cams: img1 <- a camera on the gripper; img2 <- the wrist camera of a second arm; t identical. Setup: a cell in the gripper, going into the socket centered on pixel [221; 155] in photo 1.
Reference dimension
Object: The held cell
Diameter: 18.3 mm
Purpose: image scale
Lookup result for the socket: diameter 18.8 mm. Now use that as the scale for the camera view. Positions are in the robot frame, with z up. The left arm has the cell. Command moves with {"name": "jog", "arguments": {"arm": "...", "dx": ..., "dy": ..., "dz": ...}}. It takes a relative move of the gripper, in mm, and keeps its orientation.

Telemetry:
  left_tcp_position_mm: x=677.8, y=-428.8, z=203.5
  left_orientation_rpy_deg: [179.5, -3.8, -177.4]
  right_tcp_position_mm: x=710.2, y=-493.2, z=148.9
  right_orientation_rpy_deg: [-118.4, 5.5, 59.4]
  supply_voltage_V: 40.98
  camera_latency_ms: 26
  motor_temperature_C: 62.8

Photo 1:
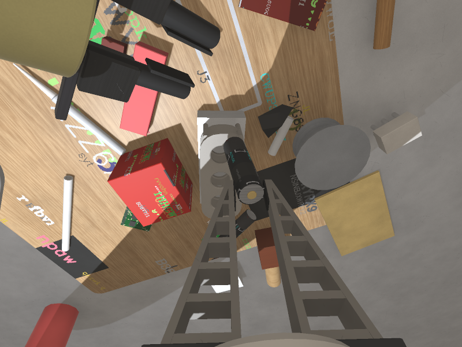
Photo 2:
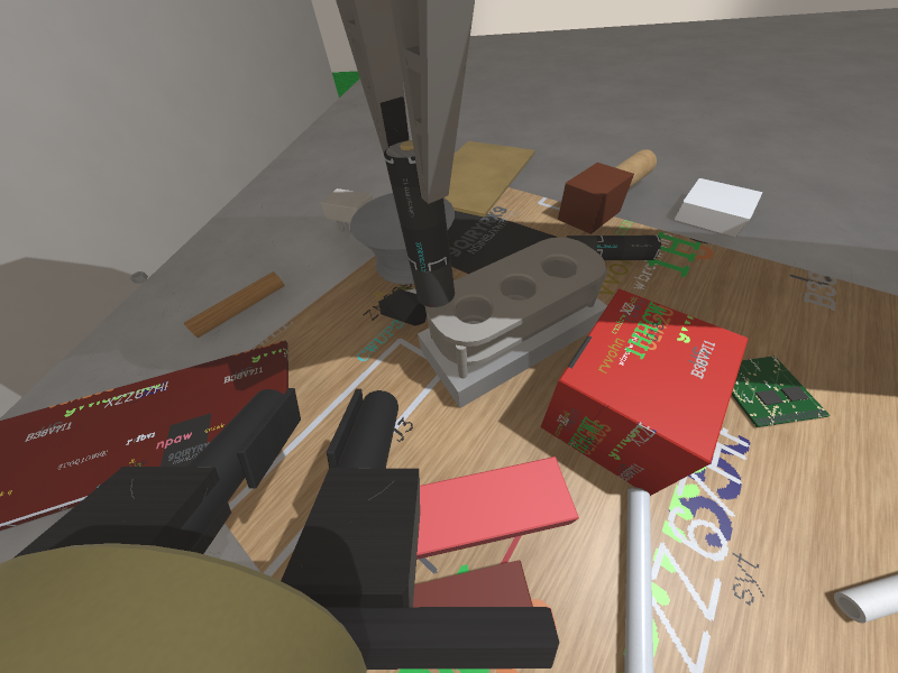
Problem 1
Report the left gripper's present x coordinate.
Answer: 677.8

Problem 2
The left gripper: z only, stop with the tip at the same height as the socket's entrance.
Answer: {"name": "jog", "arguments": {"arm": "left", "dx": 0.0, "dy": 0.0, "dz": -9.3}}

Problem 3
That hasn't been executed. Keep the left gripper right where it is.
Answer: {"name": "jog", "arguments": {"arm": "left", "dx": 0.0, "dy": 0.0, "dz": 0.0}}

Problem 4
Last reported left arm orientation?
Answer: [179.5, -3.8, -177.4]
